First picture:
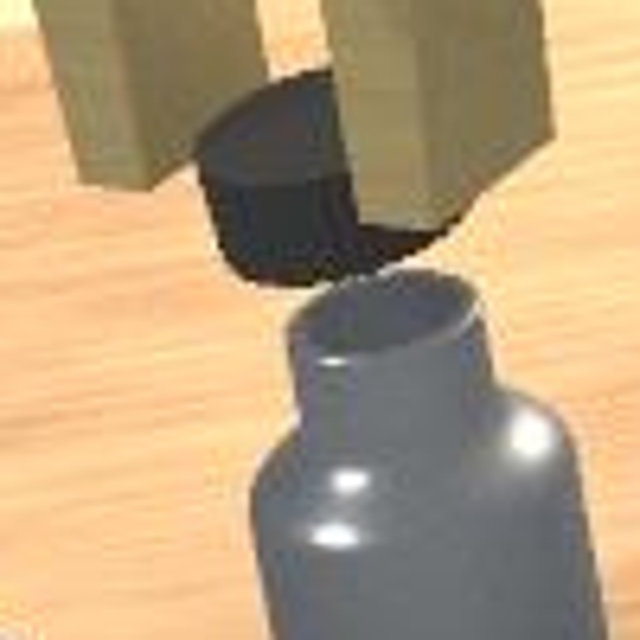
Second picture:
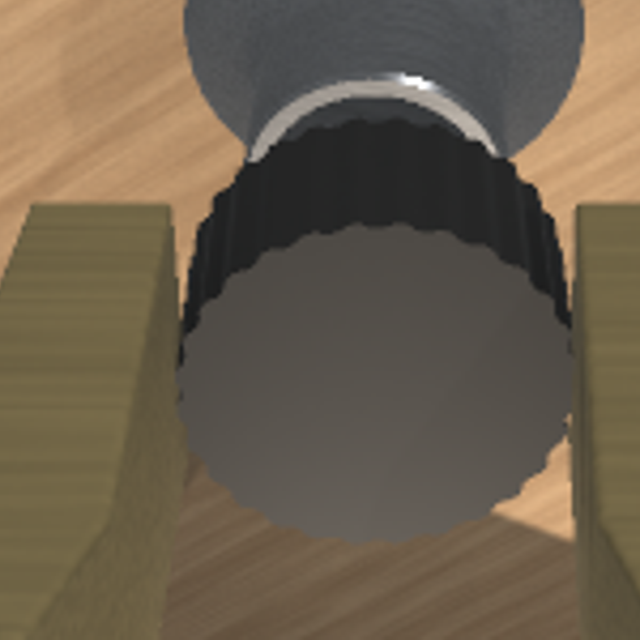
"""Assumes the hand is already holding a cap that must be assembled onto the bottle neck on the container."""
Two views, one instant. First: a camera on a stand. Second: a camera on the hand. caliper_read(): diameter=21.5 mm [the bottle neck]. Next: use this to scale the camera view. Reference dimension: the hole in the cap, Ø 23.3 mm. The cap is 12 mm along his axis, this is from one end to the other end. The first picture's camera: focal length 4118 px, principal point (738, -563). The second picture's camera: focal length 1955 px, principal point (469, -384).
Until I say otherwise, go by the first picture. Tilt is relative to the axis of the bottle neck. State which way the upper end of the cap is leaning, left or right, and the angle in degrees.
Left, 5 degrees
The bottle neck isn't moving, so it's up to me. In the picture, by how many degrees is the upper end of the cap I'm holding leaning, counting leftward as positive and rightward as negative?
5°
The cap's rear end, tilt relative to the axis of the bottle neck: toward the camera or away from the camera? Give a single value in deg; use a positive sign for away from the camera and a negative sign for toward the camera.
-1
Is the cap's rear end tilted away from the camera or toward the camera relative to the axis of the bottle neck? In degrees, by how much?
1° toward
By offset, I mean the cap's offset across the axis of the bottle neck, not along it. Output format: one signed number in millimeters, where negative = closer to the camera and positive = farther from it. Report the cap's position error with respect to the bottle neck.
-0.6
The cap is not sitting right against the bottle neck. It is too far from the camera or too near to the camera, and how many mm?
Too near to the camera, by 0.6 mm.
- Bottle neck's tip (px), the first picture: (381, 313)
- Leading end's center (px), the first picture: (350, 219)
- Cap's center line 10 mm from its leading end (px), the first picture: (326, 136)
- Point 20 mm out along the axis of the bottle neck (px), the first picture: (350, 143)
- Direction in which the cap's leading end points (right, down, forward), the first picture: [0.23, 0.93, 0.28]
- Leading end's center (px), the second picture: (377, 274)
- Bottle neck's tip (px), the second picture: (375, 182)
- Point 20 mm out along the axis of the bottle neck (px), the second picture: (362, 373)
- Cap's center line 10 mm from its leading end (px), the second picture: (377, 369)
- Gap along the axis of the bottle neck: 11.7 mm
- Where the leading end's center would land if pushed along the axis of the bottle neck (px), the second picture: (383, 168)
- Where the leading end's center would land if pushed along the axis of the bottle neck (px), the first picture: (368, 318)
